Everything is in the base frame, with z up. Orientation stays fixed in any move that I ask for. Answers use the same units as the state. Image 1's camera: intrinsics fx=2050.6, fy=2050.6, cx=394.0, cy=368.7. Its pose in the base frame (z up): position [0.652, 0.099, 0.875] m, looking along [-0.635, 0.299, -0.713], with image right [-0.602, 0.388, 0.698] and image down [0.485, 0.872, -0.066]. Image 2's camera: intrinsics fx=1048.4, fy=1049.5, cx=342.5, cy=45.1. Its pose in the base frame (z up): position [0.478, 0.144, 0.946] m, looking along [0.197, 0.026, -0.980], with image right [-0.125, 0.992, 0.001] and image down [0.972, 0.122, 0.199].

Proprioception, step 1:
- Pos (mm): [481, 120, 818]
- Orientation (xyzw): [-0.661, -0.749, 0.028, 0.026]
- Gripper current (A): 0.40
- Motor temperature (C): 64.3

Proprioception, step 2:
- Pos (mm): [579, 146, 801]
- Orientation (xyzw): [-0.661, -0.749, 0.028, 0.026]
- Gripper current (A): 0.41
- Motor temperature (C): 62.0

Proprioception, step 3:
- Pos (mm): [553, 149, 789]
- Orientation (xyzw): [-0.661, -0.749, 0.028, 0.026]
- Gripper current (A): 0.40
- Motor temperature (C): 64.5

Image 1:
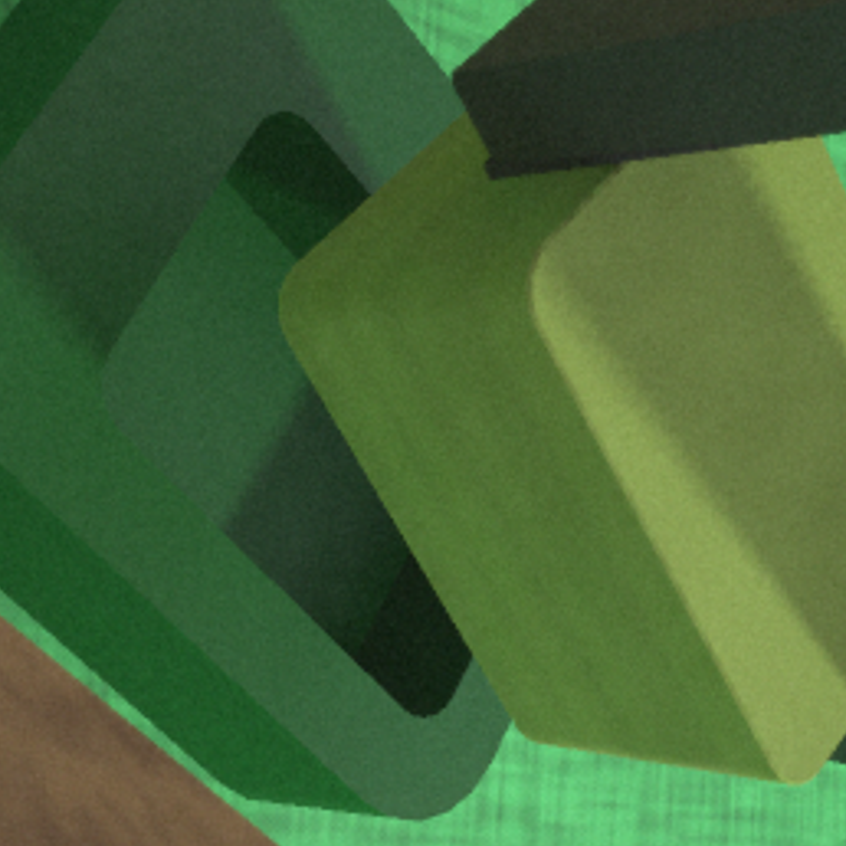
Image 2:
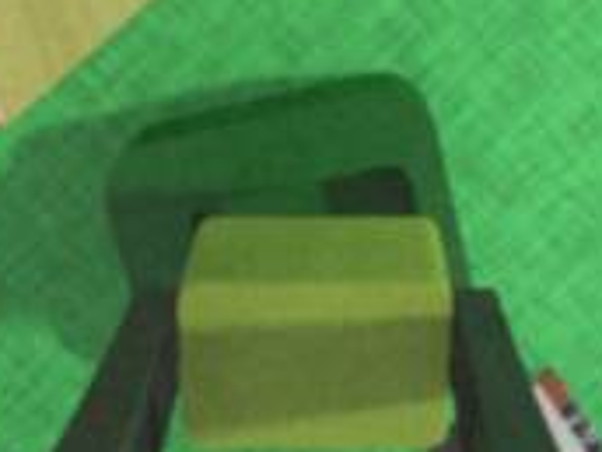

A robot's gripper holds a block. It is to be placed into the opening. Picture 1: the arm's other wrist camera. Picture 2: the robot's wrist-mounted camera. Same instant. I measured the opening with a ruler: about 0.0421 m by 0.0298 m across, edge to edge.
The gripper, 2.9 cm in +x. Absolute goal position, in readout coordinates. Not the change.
[582, 149, 789]
